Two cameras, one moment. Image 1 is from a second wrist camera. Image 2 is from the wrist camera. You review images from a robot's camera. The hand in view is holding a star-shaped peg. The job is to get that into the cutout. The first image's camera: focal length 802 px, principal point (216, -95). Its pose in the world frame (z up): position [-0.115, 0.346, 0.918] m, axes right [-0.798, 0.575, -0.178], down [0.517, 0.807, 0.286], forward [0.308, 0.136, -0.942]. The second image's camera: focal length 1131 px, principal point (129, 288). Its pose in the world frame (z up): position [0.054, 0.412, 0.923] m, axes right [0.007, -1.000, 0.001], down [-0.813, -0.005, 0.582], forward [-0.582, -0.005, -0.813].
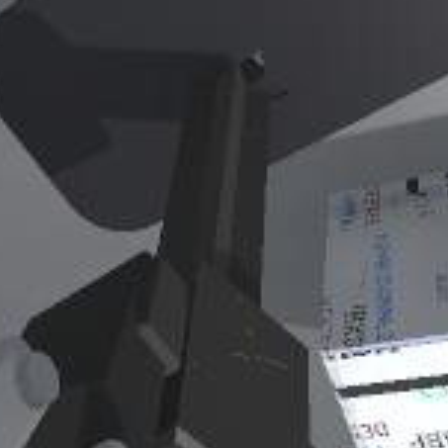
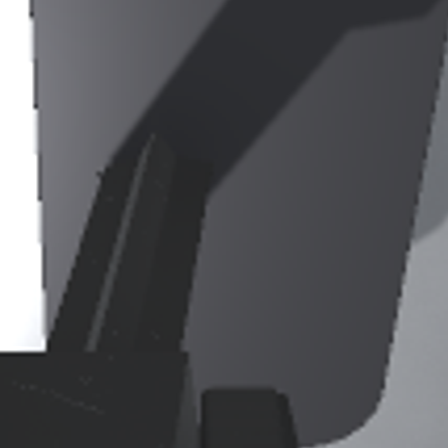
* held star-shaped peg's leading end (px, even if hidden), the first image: (229, 94)
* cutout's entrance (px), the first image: (244, 88)
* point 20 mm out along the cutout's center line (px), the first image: (229, 138)
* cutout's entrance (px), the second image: (154, 190)
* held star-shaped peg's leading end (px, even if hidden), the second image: (161, 176)
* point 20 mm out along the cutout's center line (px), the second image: (157, 256)
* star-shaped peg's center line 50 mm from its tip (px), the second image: (115, 368)
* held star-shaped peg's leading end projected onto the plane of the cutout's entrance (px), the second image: (161, 173)
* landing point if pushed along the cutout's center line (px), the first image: (229, 91)
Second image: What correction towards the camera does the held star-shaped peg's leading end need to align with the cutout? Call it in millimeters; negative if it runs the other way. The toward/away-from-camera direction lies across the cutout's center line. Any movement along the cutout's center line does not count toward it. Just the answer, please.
-3.2
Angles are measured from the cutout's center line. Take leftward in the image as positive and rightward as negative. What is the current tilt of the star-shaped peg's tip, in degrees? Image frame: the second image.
-8°
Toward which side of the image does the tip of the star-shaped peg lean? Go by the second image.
Right
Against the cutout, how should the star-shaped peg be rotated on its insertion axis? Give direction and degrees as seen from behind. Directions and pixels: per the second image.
Clockwise 7°
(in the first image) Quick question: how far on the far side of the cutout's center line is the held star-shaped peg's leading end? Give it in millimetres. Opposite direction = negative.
1.9
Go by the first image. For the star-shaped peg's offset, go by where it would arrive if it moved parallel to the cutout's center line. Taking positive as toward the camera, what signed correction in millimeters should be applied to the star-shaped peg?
+1.9 mm
